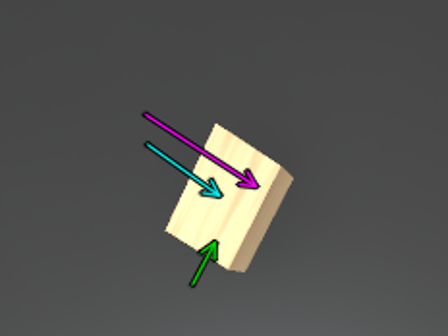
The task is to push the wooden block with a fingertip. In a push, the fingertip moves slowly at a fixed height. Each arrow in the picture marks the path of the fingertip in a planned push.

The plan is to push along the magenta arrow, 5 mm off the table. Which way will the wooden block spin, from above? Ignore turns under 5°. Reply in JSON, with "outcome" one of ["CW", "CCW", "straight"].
{"outcome": "CW"}
